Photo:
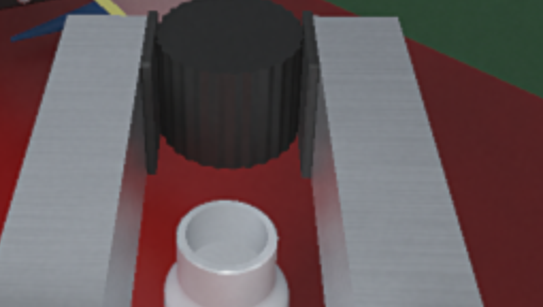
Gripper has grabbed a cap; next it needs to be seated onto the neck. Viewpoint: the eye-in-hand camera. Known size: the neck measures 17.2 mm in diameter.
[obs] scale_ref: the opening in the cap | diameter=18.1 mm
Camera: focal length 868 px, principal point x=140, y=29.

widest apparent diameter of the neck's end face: 101 px
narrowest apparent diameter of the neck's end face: 73 px
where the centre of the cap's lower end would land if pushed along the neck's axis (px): x=227, y=219

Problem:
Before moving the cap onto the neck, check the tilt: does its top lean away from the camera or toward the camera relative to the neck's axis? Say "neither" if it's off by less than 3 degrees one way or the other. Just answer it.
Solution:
neither

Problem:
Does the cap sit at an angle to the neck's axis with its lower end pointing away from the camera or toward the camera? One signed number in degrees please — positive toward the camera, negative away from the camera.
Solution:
-1

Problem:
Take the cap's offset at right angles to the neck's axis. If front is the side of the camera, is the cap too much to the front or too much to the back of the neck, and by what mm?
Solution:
Too much to the back, 4 mm.

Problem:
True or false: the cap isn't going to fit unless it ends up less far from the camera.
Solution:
True
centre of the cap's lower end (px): x=228, y=123
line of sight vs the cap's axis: 51 degrees
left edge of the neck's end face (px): x=176, y=232
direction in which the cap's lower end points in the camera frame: [0.05, 0.84, 0.54]
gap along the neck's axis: 0.021 m
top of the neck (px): x=226, y=234
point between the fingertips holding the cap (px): x=229, y=65
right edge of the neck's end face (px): x=277, y=235

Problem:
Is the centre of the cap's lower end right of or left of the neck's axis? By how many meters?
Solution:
0.000 m
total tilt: 1 degree
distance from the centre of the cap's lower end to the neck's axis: 0.004 m
